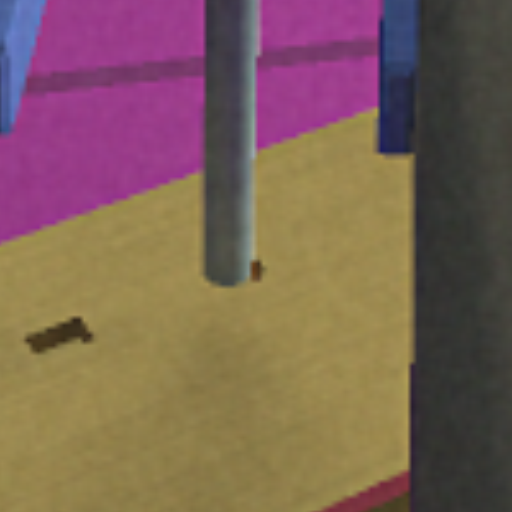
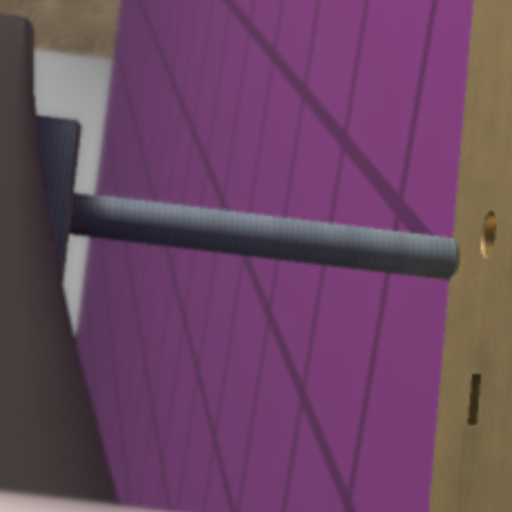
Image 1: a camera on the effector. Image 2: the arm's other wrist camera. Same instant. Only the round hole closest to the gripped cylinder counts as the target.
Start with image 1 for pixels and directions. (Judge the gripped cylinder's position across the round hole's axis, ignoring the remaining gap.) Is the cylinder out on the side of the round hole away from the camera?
No
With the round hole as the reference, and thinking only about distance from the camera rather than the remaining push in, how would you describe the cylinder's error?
Closer to the camera than the target
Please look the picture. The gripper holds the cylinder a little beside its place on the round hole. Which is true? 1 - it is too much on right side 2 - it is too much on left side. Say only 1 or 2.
2
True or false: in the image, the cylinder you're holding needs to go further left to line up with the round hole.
False
